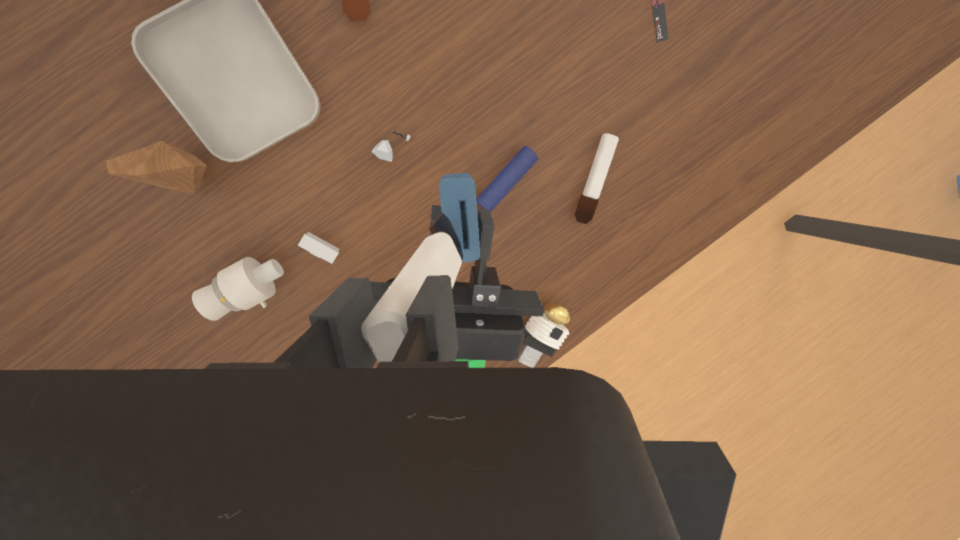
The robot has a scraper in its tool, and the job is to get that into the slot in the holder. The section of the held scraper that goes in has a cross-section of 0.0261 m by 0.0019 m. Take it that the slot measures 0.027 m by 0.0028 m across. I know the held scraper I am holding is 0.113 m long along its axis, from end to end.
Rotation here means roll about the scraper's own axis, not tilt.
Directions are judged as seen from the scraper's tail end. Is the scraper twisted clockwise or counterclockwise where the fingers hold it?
counterclockwise

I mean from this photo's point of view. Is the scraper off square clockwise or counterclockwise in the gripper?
counterclockwise

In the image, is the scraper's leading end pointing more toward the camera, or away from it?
away

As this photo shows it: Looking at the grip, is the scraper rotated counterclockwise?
yes
